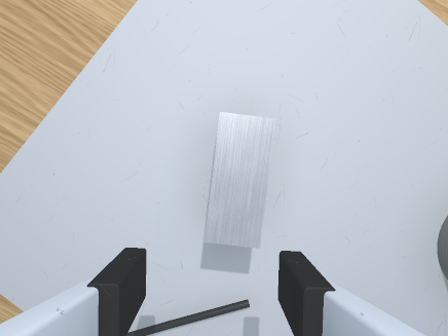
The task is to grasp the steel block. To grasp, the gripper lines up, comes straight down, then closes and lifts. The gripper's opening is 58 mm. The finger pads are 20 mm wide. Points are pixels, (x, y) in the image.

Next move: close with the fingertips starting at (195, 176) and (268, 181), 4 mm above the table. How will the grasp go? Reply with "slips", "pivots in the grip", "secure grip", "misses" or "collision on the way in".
secure grip
